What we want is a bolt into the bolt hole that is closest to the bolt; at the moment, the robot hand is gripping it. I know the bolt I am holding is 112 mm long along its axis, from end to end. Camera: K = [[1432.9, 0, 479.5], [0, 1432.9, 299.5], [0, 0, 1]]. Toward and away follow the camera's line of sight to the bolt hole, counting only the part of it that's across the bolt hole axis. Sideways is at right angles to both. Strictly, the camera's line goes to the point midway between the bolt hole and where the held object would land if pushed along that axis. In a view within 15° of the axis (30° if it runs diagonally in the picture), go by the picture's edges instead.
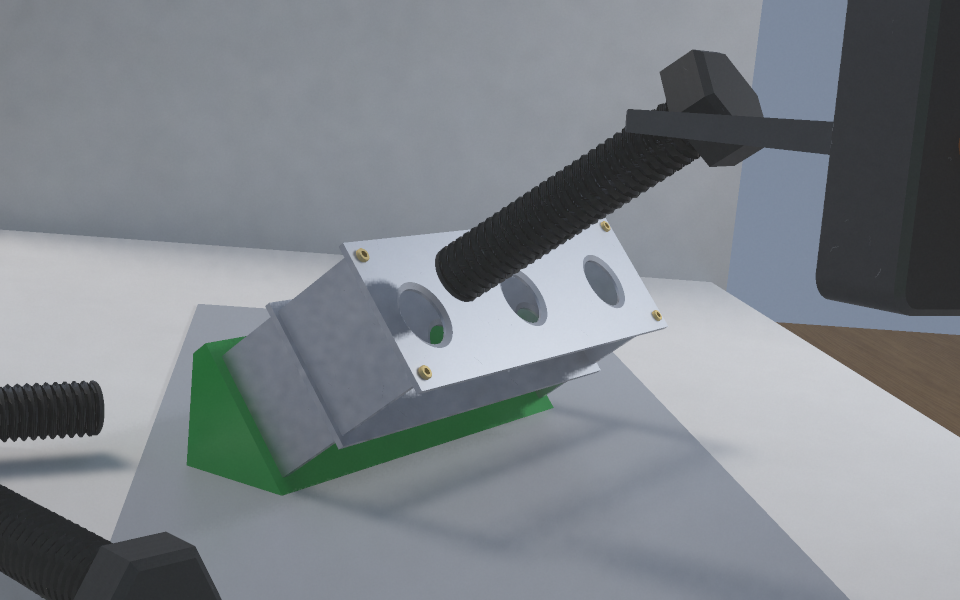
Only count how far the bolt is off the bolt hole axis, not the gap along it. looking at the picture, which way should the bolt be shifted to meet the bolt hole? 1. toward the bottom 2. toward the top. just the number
1

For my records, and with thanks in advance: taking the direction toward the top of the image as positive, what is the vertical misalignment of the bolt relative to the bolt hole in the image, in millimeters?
+4 mm

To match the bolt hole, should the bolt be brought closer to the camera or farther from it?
Closer

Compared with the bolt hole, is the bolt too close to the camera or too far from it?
Too far

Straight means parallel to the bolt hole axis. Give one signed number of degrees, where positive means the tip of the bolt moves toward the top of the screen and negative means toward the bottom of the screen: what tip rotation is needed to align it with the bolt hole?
-3

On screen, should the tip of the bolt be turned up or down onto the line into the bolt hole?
down

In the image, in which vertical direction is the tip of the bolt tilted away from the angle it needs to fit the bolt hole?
Up
